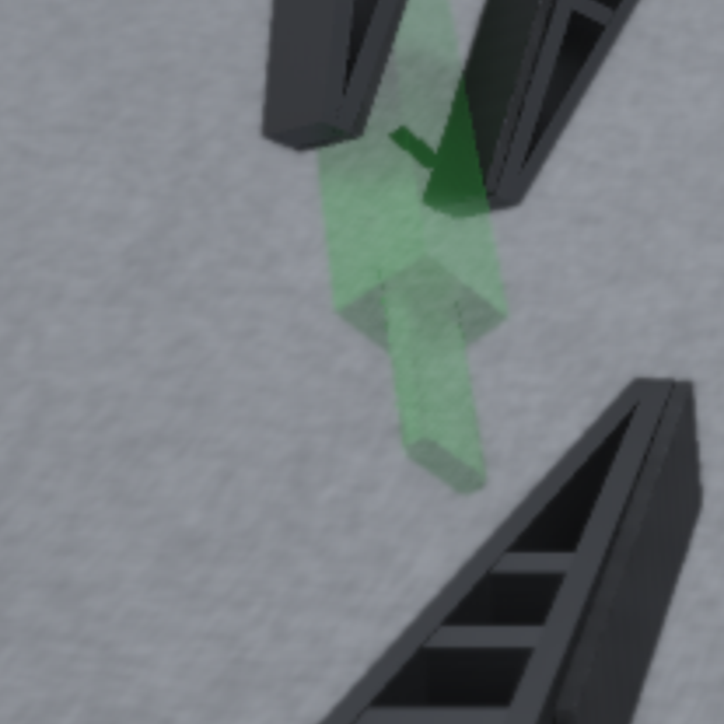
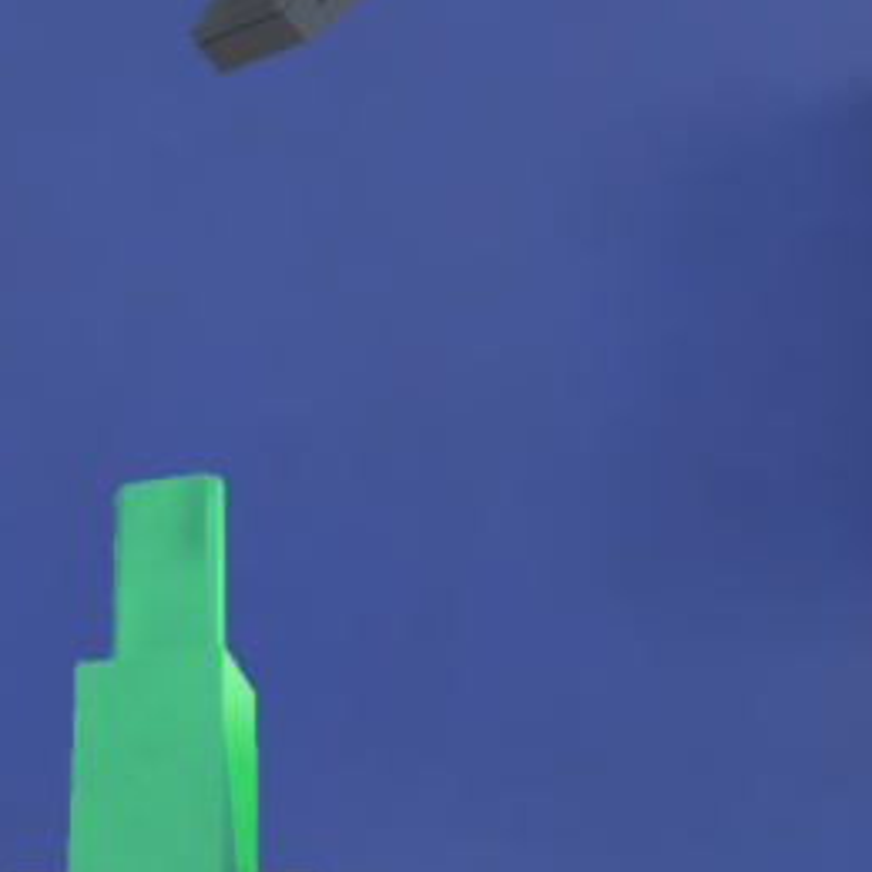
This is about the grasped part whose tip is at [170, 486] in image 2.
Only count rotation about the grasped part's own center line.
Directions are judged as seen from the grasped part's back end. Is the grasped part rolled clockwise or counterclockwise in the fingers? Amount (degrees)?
16° counterclockwise
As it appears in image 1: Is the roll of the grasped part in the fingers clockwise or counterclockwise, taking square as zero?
clockwise
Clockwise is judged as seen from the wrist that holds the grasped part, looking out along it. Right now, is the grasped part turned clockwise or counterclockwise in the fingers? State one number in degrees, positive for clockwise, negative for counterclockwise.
-16
